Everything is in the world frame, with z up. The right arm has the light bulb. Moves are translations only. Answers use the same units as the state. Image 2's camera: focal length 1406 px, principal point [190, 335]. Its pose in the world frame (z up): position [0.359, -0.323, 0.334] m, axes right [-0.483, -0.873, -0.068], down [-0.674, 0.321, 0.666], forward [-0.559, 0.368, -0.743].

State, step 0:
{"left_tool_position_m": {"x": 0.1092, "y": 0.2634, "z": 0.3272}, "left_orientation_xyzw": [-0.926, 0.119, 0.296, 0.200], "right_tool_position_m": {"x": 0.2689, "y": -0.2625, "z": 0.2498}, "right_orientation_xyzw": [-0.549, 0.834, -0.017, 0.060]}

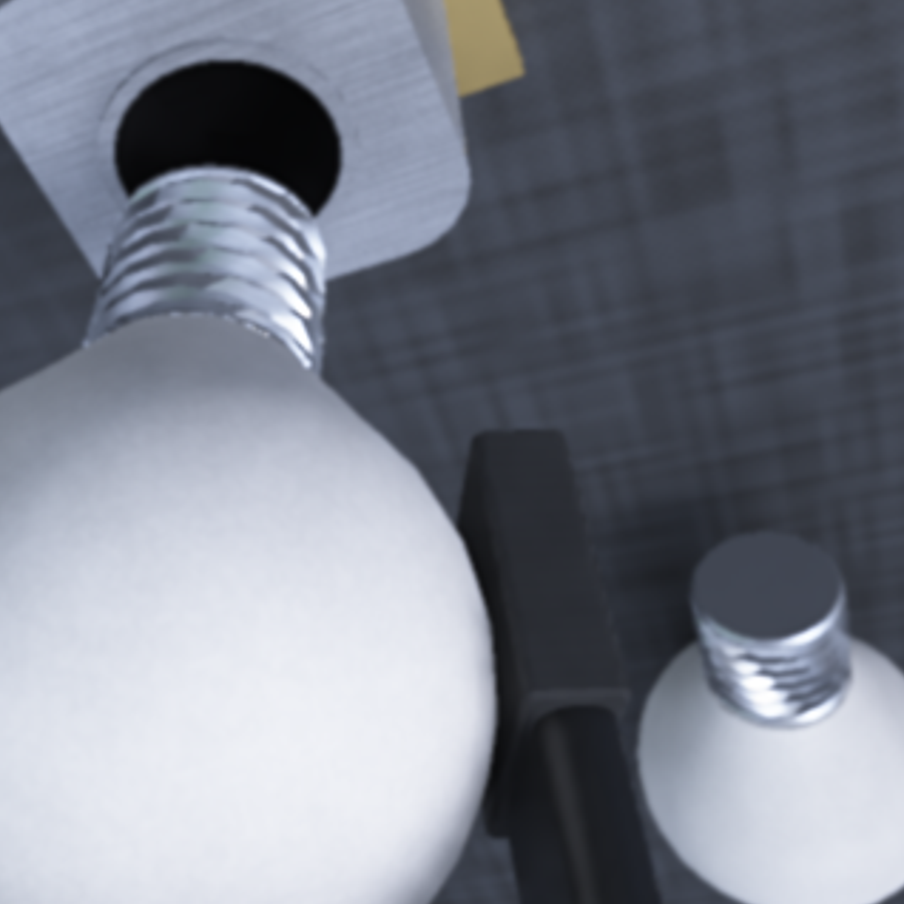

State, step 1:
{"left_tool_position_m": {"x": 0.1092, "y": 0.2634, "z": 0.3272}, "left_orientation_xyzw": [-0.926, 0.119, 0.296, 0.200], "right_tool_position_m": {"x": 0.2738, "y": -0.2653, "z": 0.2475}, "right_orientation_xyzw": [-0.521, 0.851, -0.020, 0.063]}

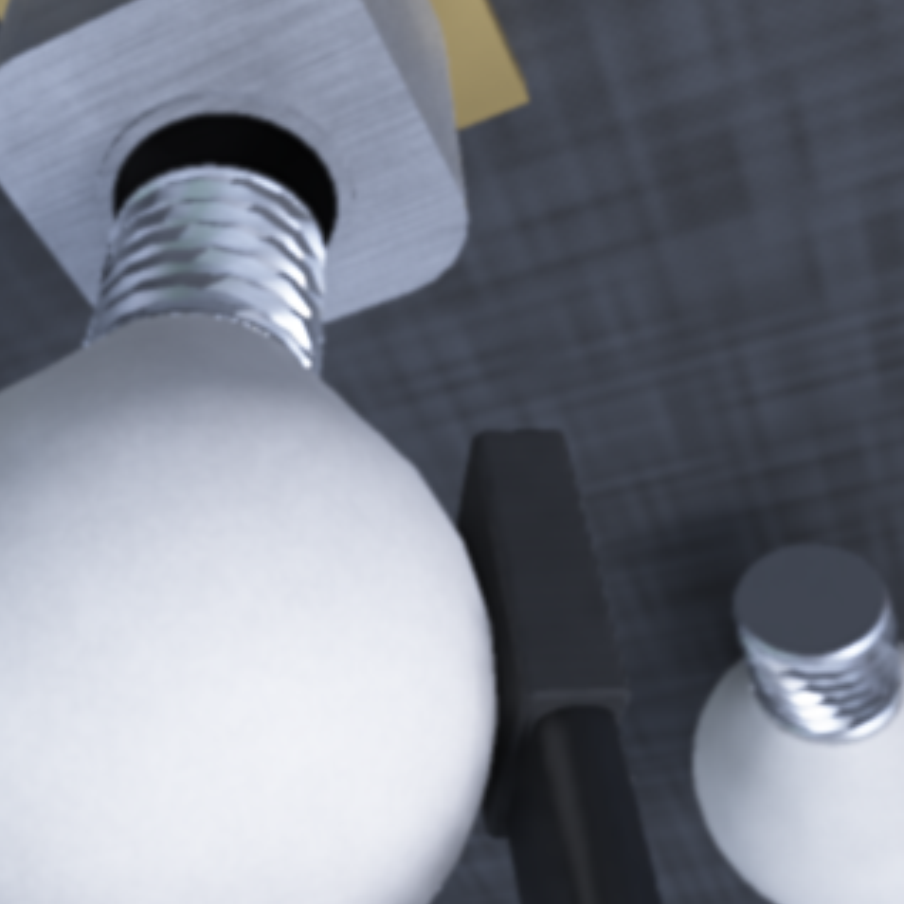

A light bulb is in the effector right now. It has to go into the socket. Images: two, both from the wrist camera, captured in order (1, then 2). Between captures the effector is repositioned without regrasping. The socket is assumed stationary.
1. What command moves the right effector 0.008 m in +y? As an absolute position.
{"x": 0.2738, "y": -0.2573, "z": 0.2475}
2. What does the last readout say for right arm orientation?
[-0.521, 0.851, -0.020, 0.063]
